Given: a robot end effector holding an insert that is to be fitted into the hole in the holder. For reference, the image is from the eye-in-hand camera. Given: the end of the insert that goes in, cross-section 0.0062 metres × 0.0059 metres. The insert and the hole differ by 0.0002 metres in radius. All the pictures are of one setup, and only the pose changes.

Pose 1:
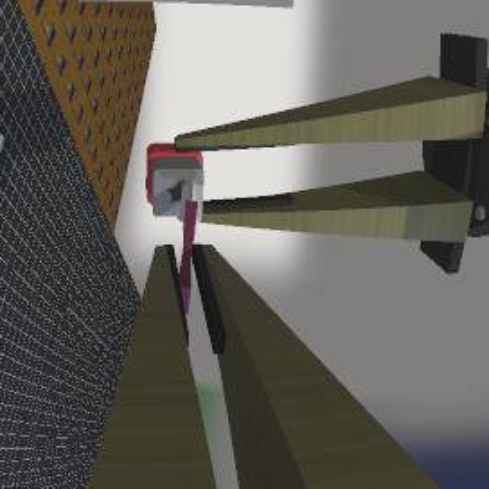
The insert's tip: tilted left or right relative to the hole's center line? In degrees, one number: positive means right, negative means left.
+15

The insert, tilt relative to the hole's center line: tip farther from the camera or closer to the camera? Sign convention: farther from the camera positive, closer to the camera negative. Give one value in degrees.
-18

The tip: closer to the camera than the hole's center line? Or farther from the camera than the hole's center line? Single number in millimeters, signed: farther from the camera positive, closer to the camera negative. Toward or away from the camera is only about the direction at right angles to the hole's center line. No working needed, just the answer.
-1.2

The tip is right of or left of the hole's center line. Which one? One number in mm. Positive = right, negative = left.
+4.6

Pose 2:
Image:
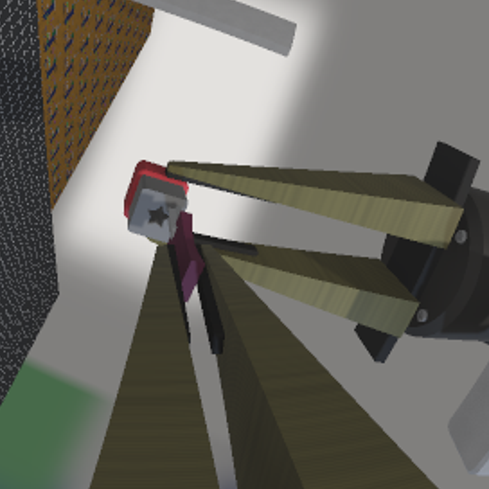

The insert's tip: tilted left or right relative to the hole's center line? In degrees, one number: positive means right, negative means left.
0

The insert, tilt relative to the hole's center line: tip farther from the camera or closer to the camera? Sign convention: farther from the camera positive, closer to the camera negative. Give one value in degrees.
0

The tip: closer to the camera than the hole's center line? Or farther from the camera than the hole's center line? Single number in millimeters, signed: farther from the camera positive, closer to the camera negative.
-0.6

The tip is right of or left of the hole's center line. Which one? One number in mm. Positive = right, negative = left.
+5.7

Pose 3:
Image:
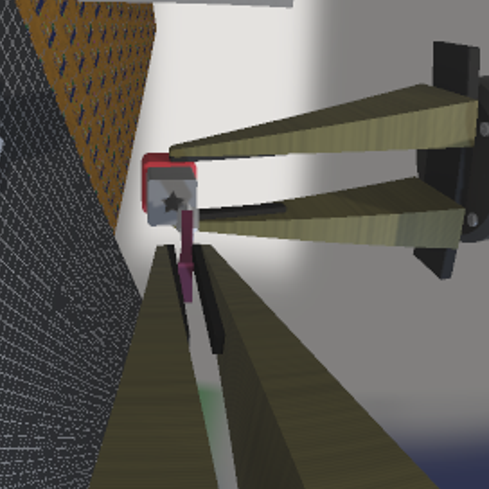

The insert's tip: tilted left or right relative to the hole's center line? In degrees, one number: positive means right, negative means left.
+7

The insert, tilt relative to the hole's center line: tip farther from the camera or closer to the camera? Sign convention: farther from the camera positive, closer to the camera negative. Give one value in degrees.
0

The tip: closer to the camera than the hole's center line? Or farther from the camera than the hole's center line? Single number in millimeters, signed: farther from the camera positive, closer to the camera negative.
+2.7

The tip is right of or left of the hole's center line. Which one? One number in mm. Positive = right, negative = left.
+4.1
